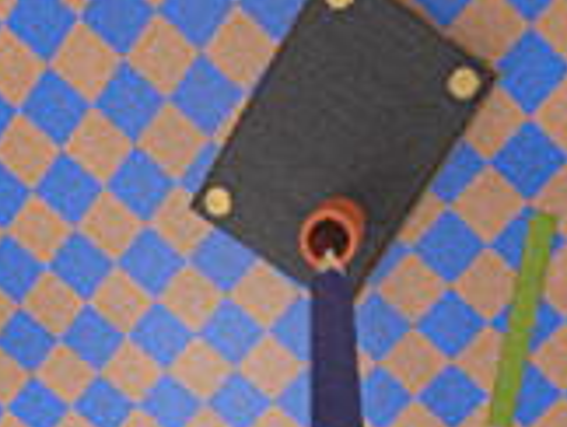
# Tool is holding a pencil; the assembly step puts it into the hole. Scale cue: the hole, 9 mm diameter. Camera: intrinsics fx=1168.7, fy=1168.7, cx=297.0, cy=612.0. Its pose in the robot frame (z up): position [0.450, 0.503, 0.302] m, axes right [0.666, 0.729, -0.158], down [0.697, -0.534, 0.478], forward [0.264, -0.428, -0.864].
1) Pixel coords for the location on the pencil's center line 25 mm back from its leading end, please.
[331, 306]
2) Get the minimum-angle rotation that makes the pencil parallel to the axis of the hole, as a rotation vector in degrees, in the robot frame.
[-6, -14, 1]
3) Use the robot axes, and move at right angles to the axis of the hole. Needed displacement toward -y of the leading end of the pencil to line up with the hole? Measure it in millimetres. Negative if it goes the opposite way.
1.5
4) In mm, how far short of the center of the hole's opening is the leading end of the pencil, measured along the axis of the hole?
Hard to tell from nearly end-on: roughly 2 to 29 mm. A look from the side would settle it.
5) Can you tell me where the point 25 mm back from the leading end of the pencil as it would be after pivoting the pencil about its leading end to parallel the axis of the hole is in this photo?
[318, 268]
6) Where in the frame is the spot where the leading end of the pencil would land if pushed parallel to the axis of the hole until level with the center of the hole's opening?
[337, 240]
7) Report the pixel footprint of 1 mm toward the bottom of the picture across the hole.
5.0
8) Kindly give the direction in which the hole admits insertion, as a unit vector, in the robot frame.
[0.03, -0.11, -0.99]
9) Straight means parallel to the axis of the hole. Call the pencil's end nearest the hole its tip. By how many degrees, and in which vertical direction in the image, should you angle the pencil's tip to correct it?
15° down
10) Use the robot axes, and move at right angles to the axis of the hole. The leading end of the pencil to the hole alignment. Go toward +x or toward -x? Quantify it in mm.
1.2 mm -x
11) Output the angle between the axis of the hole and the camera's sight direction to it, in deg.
7
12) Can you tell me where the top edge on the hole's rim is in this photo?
[328, 217]
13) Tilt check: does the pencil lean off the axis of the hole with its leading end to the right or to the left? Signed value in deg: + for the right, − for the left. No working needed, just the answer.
-5
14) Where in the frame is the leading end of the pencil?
[329, 252]
